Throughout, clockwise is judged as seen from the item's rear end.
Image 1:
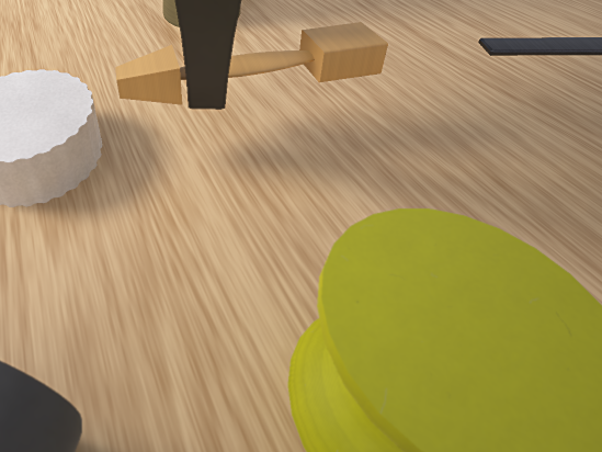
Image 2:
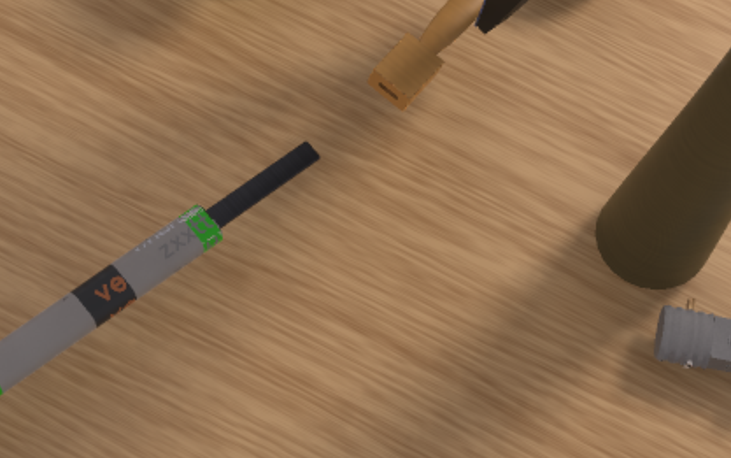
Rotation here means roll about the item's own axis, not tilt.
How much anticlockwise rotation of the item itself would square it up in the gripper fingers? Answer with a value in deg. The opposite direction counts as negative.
-5
